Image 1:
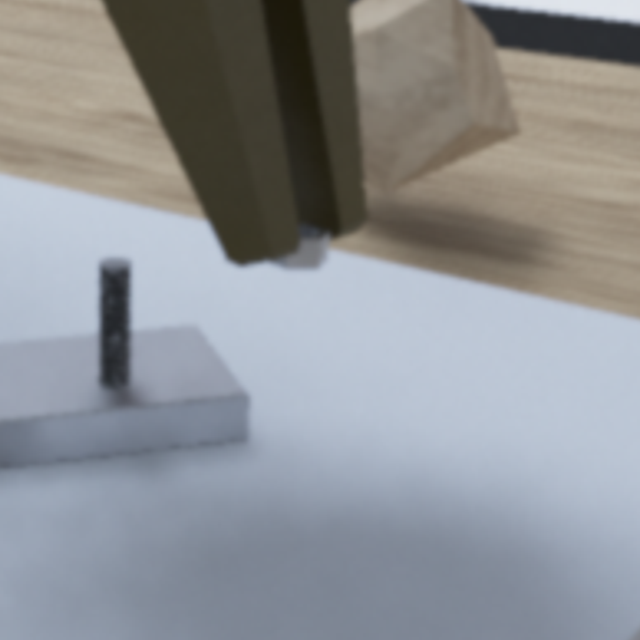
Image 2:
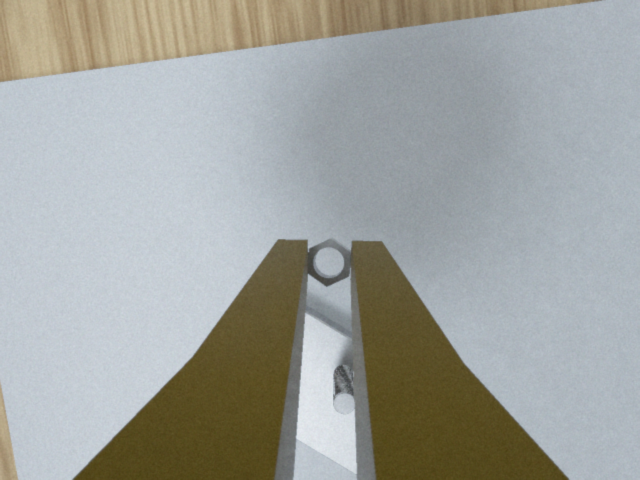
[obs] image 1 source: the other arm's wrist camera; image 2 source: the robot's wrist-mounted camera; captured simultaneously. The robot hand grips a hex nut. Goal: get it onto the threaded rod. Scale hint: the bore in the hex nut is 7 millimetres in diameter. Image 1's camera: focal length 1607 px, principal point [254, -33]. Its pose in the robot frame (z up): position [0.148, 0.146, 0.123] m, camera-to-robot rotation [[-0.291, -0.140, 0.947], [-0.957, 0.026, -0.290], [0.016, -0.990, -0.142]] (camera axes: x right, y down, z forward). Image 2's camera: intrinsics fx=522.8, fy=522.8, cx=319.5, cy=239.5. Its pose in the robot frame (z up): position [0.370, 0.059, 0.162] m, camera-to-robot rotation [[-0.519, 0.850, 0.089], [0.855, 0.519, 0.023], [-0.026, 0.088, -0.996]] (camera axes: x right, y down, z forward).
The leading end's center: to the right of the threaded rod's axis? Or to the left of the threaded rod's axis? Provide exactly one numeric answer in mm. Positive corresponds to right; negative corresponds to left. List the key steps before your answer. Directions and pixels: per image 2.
Leading end at [330, 260], threaded rod at [344, 403]
Gap along the axis ≈ 8.1 mm
Pushed straight on, it lands at [330, 256]
Its miss has a component of 14.3 px left
Scale that way ≈ 3.94 px/mm
Offset = 14.3 / 3.94 = 3.6 mm
So: -3.6

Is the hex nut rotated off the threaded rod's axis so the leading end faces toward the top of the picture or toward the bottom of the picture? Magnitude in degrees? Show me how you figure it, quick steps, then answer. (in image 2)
Leading end at [330, 260]
10 mm back along its center line: [326, 265]
If it were straight, that would be at [330, 266]
The difference has a component of 1.4 px toward the top of the picture
At about 4.58 px/mm, that's 1.4 / 4.58 = 0.3 mm
Its tail end leans asin(0.3 / 10) = 2° that way, so its leading end points toward the bottom of the picture
So: 2° down

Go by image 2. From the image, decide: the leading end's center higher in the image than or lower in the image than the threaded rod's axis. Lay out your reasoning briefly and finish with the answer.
Leading end at [330, 260], threaded rod at [344, 403]
Gap along the axis ≈ 8.1 mm
Pushed straight on, it lands at [330, 256]
Its miss has a component of 147.2 px toward the top of the picture
Scale that way ≈ 3.86 px/mm
Offset = 147.2 / 3.86 = 38.1 mm
So: higher

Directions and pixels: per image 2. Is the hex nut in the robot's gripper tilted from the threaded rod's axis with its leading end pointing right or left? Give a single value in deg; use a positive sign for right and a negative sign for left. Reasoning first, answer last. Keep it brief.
Leading end at [330, 260]
10 mm back along its center line: [326, 265]
If it were straight, that would be at [330, 266]
The difference has a component of 3.2 px left
At about 4.62 px/mm, that's 3.2 / 4.62 = 0.7 mm
Its tail end leans asin(0.7 / 10) = 4° that way, so its leading end points right
So: +4
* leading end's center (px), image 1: [294, 261]
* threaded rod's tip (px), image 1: [115, 261]
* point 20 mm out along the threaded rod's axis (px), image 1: [115, 150]
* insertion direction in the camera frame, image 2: [0.03, -0.09, 1.00]
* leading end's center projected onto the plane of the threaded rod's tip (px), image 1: [293, 310]

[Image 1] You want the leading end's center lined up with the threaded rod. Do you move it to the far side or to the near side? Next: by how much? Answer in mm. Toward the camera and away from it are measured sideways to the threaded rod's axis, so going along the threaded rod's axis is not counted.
23.6 mm to the far side

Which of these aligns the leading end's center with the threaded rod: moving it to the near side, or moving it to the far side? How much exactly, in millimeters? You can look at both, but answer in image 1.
23.6 mm to the far side
